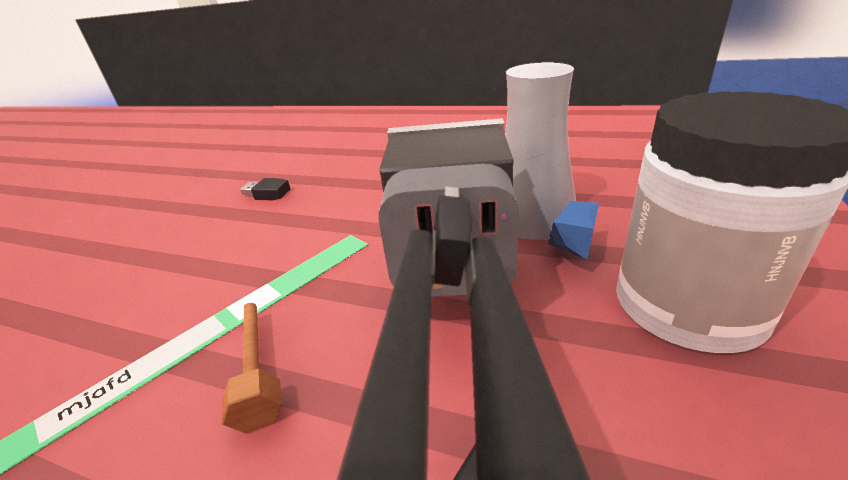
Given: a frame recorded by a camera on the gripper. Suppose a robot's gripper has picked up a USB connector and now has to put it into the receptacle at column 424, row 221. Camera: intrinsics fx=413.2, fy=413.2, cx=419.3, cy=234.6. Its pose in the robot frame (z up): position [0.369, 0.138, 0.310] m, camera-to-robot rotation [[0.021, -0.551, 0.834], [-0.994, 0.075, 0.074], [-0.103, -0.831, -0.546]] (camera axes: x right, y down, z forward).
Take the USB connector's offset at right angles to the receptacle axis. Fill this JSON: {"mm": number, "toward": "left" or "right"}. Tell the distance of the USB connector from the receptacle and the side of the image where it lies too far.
{"mm": 8, "toward": "right"}
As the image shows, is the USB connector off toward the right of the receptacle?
Yes
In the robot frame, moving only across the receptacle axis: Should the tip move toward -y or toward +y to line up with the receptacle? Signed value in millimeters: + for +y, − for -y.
9
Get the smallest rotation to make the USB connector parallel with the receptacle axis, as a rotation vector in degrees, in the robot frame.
[0, 0, 0]
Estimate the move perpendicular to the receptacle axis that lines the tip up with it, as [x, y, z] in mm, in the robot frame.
[0.3, 8.9, -7.3]
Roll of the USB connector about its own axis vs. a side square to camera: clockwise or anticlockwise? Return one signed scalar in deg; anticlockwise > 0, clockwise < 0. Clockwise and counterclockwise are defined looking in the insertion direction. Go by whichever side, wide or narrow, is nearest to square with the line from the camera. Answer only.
-10
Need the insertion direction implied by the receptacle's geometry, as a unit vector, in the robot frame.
[1.00, -0.03, 0.00]
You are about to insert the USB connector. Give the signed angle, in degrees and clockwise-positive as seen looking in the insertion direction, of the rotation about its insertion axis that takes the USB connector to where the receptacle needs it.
-12°
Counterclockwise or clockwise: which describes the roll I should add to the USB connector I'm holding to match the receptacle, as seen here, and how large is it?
Counterclockwise, 12°.
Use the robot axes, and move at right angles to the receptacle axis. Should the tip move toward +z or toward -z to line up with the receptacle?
-z
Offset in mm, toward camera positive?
8 mm
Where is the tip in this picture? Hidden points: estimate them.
[449, 203]
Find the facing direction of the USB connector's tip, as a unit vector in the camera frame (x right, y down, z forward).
[0.05, -0.55, 0.83]
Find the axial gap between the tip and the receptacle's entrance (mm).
1 mm
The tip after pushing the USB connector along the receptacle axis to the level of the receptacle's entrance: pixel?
[449, 201]
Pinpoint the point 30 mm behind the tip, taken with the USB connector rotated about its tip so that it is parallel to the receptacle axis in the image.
[450, 256]
